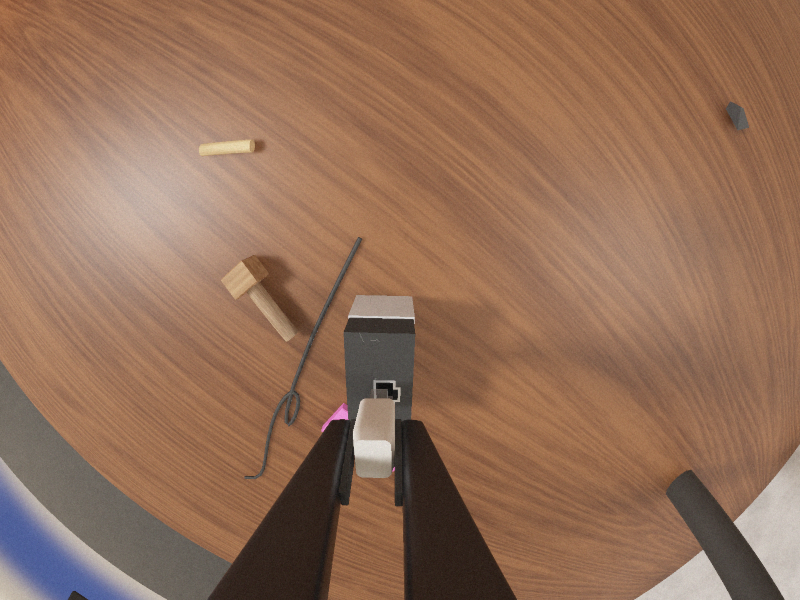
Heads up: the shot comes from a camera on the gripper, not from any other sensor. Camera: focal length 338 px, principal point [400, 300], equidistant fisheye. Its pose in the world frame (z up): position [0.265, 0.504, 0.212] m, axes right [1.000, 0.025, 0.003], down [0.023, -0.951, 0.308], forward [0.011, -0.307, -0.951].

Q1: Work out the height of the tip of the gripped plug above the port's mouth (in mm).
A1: 5.5 mm
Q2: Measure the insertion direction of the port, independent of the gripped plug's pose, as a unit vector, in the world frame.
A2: [0.00, 0.00, -1.00]
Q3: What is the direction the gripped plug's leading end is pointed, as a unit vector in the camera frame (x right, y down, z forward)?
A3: [-0.01, -0.11, 0.99]
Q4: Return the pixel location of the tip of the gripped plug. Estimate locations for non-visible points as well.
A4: [379, 401]
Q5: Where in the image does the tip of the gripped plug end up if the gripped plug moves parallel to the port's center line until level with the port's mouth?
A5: [380, 394]
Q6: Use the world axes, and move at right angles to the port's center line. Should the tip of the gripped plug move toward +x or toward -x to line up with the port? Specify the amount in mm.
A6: +x, 1.8 mm
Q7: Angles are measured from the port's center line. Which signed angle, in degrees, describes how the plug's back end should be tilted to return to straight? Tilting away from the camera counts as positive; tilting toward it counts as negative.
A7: +12°
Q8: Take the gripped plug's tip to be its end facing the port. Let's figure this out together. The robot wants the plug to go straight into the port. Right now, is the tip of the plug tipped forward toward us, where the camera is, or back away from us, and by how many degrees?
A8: Back away from us, 12 degrees.
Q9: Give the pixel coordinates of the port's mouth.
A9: [384, 394]
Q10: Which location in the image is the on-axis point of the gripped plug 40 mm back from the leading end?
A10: [373, 452]
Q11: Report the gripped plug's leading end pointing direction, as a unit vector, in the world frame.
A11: [0.00, -0.20, -0.98]
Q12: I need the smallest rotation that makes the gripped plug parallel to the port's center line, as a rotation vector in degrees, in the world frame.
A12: [12, 0, 0]
